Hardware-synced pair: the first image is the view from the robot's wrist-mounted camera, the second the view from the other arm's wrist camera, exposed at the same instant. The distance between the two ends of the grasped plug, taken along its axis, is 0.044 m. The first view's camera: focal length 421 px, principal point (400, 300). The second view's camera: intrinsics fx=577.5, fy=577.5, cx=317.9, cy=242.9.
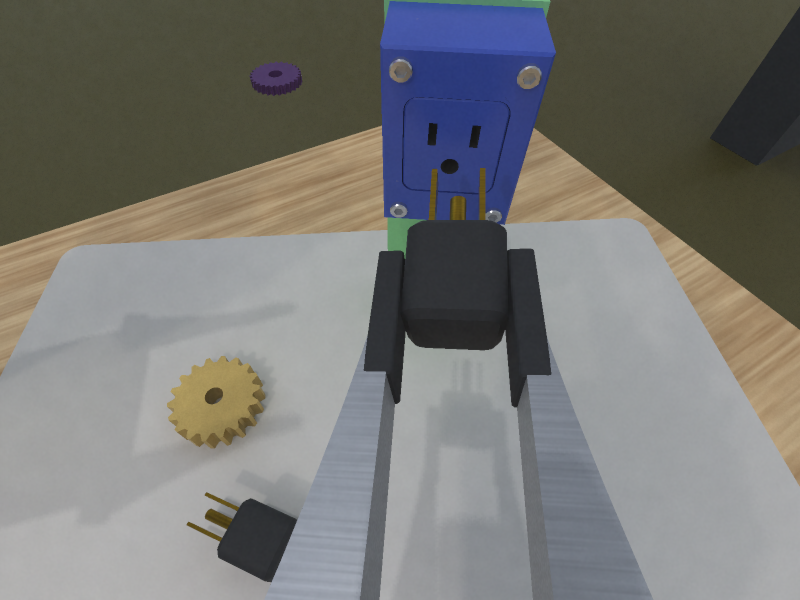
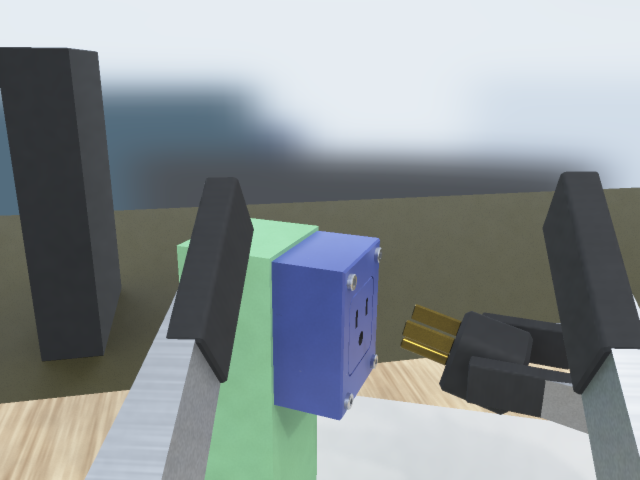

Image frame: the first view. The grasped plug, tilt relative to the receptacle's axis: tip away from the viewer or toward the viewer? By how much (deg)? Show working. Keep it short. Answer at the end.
If it were straight, the grasped plug would be seen about 39° from end-on
It's seen about 52° from end-on
Its rear end leans 52 - 39 = 13° away from the viewer, so its tip points toward the viewer
Final answer: Toward, 13 degrees
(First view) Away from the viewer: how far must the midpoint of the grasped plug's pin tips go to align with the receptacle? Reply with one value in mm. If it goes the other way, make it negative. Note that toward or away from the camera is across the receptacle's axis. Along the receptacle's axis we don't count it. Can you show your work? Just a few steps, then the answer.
The first view: tip at (458, 186), receptacle at (451, 150)
The second view: tip at (405, 329), receptacle at (361, 324)
Let g be the gap along the axis, d the offset away from the first view's camera, and s the offset to the right in the first view
s ≈ 2.0 mm
In the first view it looks 9.8 mm out along the axis: 0.57 g + 0.82 d - 0.01 s = 9.8
In the second view it looks 17.1 mm out along the axis: 0.96 g + 0.14 d + 0.22 s = 17.1
Solving: g = 17.4 mm, d = -0.1 mm
Final answer: +0.1
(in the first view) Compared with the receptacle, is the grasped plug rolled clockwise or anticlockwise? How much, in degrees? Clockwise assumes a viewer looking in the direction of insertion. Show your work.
Across its tip, its midline runs from (433, 187) to (483, 186)
Matched to the receptacle, that would run from (433, 185) to (483, 188)
So it's rolled about 7° anticlockwise
Final answer: Anticlockwise, 7 degrees
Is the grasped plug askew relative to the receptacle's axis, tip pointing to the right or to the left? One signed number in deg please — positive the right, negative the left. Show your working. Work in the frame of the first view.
Tip at (458, 186)
30 mm back along its center line: (455, 282)
If it were straight, that would be at (459, 267)
The difference has a component of 3.7 px to the left
At about 4.03 px/mm, that's 3.7 / 4.03 = 0.9 mm
Its rear end leans asin(0.9 / 30) = 2° that way, so its tip points to the right
Final answer: +2
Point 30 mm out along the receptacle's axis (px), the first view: (451, 218)
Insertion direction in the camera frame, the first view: [0.08, -0.81, 0.58]
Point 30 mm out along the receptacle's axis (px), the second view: (437, 338)
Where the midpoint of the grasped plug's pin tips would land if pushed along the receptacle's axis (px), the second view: (362, 322)
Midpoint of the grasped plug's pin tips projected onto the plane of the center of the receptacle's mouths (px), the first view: (458, 150)
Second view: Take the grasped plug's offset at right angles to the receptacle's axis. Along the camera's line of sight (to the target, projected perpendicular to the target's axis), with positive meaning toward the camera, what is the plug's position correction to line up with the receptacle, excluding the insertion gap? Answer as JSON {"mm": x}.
{"mm": 1.6}
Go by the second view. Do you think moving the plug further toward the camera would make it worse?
No
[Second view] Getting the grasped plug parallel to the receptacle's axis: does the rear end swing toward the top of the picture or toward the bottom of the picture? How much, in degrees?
Up, 12 degrees
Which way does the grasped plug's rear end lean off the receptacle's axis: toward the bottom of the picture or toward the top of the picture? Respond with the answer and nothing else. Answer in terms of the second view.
Down
